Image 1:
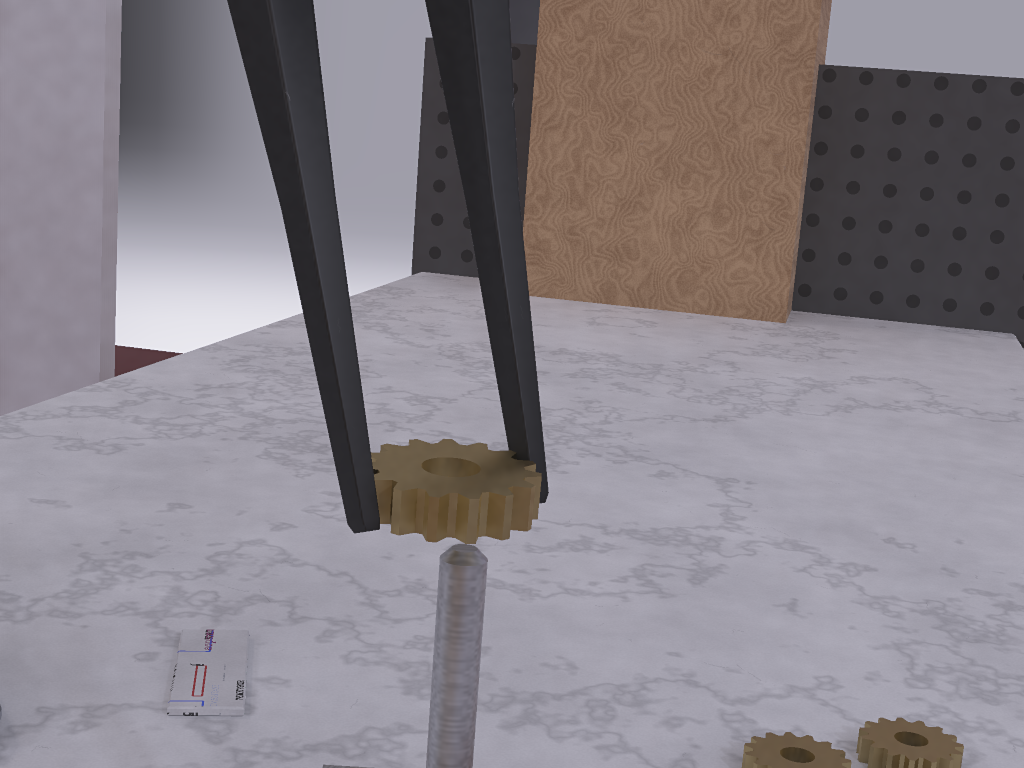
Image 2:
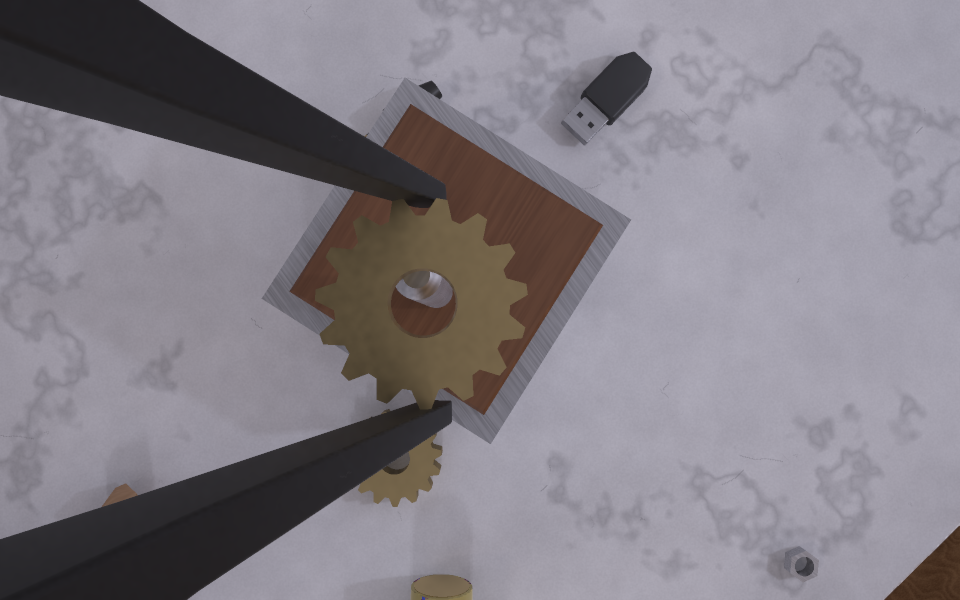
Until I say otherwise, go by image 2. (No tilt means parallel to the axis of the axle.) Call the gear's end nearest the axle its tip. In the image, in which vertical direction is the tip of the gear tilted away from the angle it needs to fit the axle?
Up
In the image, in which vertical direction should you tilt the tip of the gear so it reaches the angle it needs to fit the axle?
Down
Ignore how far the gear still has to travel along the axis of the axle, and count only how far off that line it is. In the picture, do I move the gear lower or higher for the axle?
Move it higher in the picture.
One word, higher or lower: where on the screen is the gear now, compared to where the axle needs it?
lower
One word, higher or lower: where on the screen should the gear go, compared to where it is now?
higher
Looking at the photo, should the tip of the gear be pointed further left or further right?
It should be pointed further right.
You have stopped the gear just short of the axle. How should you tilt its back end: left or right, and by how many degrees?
Left, 4°
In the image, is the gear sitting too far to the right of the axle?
Yes
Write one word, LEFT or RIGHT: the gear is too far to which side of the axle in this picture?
RIGHT
